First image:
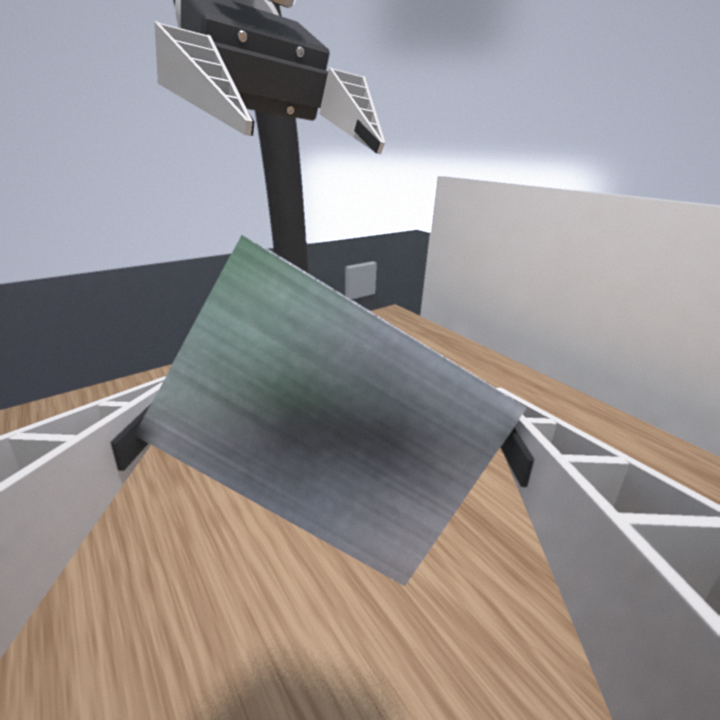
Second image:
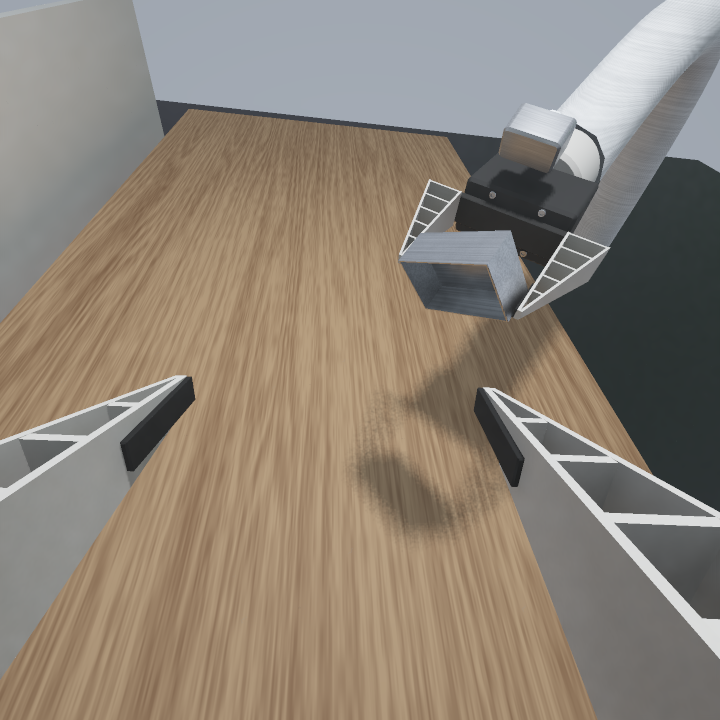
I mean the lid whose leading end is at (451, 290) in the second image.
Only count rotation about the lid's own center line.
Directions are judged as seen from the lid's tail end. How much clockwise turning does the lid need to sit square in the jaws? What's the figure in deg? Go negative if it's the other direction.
-29
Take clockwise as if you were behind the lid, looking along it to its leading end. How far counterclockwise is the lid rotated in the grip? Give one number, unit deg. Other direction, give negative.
-29
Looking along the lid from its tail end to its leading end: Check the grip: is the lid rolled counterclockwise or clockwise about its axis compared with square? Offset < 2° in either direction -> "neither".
clockwise
